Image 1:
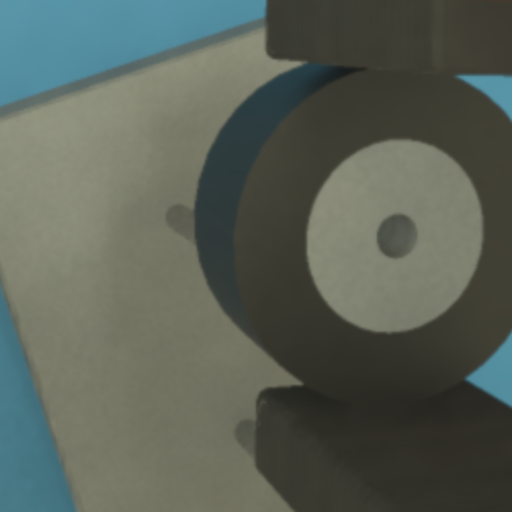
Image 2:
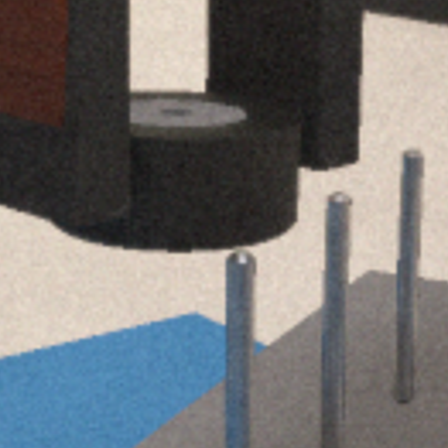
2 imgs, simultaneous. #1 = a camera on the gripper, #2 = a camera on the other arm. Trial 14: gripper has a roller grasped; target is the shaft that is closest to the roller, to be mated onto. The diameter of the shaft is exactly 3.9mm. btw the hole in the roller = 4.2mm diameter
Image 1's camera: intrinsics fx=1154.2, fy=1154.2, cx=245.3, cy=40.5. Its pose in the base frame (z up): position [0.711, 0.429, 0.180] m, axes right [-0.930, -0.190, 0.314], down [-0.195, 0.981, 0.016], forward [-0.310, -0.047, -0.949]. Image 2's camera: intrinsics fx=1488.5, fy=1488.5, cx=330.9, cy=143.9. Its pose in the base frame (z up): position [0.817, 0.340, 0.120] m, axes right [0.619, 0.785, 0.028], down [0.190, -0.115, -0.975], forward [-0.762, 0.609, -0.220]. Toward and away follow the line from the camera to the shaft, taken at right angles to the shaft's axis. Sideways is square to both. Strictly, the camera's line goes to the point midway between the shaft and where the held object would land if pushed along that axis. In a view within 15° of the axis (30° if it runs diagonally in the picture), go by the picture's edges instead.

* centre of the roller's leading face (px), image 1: (338, 209)
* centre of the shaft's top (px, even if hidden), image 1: (287, 285)
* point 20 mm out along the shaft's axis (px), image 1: (363, 332)
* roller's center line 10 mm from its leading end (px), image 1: (379, 228)
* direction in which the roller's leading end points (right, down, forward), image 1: [-0.31, -0.04, 0.95]
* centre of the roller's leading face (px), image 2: (173, 219)
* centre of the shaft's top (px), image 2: (241, 252)
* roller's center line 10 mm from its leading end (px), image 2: (174, 143)
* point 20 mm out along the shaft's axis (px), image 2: (243, 103)
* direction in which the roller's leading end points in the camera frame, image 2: [-0.04, 0.98, 0.20]
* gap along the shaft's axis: 5 mm
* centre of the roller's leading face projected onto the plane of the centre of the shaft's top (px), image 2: (172, 260)
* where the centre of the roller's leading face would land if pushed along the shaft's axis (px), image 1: (319, 201)
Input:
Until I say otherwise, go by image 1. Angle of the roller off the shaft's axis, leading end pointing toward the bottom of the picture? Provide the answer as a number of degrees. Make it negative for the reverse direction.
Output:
-1.2
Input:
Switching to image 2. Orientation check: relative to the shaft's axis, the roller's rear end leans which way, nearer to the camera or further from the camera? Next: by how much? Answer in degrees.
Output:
further, 0.9°
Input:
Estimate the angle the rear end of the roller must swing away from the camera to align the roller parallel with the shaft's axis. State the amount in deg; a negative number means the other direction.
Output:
-0.9
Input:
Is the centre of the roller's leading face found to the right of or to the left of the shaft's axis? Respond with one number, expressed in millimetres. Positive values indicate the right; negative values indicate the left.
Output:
-9
